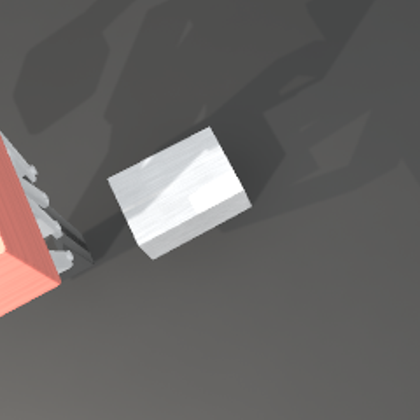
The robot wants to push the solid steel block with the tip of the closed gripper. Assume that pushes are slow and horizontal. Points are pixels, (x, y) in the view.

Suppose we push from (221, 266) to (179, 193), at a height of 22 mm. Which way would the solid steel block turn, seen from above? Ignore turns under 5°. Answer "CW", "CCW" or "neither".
neither
